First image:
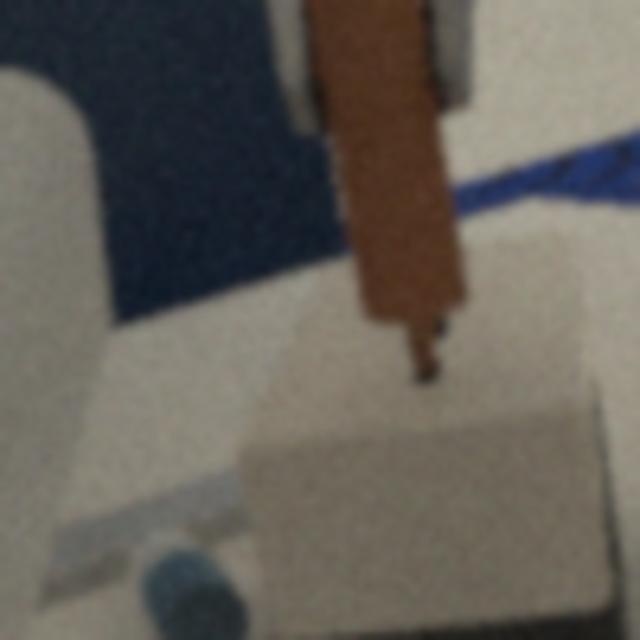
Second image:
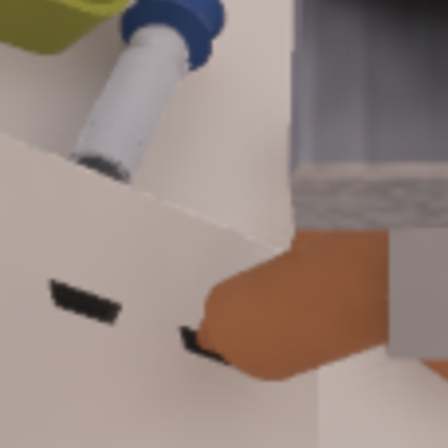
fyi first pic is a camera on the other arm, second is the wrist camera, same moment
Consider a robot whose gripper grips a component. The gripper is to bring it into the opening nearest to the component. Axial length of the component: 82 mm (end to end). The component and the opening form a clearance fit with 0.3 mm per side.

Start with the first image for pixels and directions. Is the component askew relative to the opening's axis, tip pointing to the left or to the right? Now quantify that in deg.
0 degrees
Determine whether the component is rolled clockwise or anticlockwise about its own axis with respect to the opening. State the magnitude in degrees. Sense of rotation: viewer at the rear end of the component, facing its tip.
0 degrees
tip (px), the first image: (426, 366)
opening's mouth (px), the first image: (426, 371)
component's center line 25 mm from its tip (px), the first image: (400, 210)
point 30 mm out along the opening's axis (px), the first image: (395, 183)
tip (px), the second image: (216, 346)
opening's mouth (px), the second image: (211, 347)
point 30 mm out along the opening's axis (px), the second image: (342, 294)
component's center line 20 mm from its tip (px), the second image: (300, 311)
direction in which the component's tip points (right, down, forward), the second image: [-0.72, 0.26, 0.64]
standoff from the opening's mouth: 0.0008 m
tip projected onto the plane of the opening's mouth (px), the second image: (212, 347)
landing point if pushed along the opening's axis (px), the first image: (427, 371)
